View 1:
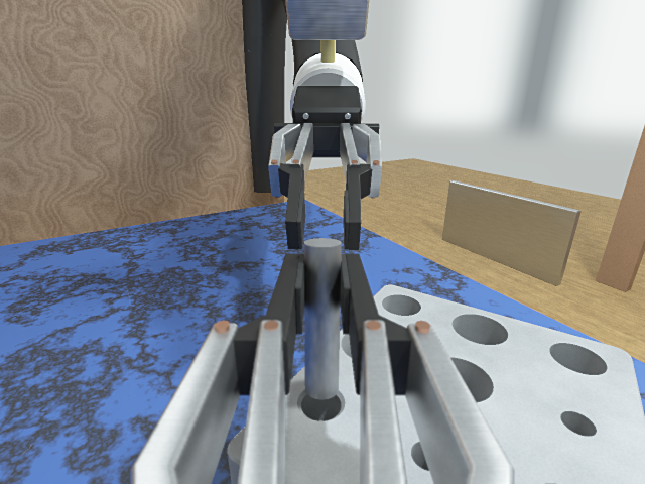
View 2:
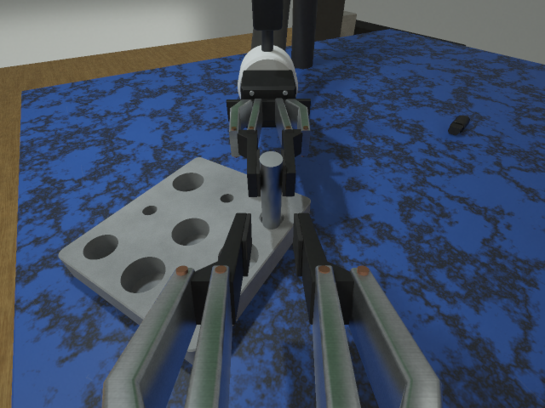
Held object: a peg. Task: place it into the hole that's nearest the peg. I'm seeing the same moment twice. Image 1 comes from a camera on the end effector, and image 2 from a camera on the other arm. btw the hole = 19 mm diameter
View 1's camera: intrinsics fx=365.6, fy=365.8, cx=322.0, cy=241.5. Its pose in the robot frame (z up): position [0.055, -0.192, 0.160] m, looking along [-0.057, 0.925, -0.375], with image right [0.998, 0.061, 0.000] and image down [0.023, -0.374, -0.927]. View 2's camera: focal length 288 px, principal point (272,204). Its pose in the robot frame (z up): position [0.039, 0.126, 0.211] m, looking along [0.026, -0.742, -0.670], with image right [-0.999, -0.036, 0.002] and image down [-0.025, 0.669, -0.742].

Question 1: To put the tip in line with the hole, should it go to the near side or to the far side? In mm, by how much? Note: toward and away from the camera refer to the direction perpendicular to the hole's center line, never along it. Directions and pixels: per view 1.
near side, 7.2 mm
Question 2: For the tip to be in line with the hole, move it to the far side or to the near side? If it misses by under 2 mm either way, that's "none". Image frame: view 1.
near side
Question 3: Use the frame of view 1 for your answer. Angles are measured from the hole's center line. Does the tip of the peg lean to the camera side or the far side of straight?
It leans to the camera side, by 8°.
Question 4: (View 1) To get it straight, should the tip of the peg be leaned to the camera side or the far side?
Lean it 8° to the far side.
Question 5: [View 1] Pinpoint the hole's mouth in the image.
(321,402)
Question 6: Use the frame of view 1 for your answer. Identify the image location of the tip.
(321,388)
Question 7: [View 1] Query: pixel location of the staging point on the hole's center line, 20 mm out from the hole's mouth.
(321,368)
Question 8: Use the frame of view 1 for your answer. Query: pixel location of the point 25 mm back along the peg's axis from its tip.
(322,342)
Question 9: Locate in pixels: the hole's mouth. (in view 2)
(271,217)
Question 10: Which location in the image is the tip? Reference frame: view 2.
(271,221)
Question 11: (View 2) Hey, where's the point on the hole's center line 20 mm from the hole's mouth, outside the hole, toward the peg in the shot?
(271,200)
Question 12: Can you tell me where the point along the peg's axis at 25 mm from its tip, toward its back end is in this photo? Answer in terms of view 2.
(271,203)
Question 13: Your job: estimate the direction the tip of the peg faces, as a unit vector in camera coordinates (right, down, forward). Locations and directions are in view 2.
[0.00, 0.64, 0.77]
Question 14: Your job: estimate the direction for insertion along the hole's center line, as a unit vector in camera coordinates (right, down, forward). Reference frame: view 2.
[0.00, 0.74, 0.67]
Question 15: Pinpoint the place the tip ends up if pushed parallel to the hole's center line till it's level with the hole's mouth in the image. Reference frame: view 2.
(271,222)
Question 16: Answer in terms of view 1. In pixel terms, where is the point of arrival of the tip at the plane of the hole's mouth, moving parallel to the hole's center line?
(321,390)
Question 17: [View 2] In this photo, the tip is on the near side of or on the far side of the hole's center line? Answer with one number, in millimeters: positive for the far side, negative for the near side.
-7.2
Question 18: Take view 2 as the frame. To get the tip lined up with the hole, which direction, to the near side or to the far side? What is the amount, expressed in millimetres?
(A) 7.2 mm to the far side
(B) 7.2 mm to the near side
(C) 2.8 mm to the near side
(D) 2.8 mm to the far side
A
